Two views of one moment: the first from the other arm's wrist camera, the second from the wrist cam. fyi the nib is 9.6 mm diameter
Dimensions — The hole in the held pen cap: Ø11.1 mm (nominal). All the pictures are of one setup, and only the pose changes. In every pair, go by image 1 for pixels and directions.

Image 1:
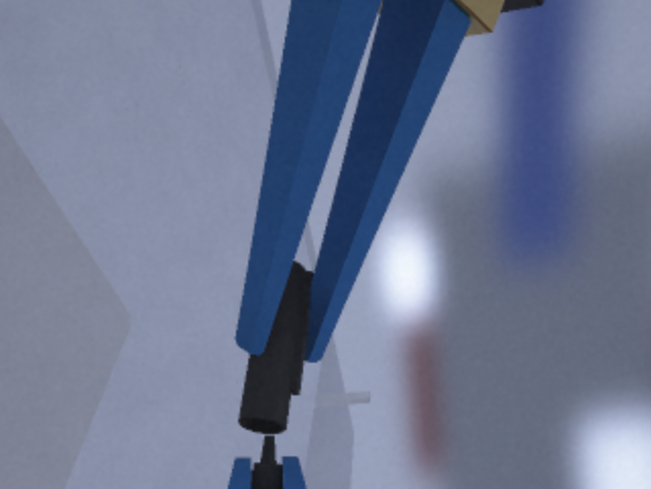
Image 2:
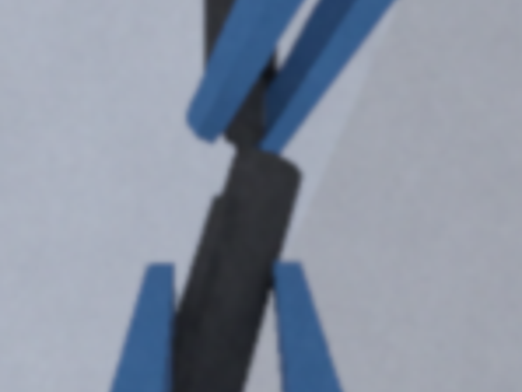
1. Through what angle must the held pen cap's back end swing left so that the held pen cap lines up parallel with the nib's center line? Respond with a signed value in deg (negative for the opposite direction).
+5

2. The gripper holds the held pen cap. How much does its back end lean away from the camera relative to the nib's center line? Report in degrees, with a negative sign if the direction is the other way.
+21

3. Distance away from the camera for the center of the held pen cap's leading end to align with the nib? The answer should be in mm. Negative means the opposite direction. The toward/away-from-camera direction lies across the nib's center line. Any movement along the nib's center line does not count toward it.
+4.1

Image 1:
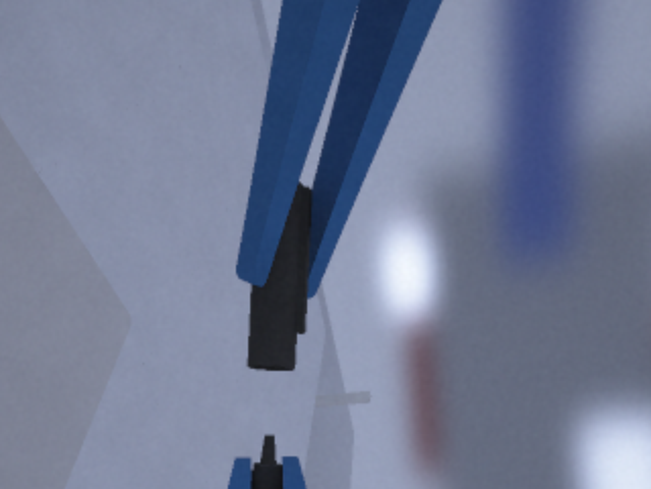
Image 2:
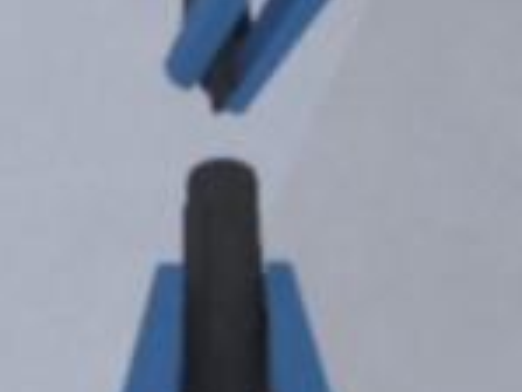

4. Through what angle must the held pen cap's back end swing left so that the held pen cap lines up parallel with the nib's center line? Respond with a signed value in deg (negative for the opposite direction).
0

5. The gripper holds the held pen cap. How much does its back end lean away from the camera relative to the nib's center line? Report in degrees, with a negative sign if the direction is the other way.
0

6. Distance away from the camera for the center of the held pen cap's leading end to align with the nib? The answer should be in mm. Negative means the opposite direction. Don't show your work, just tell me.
+0.5
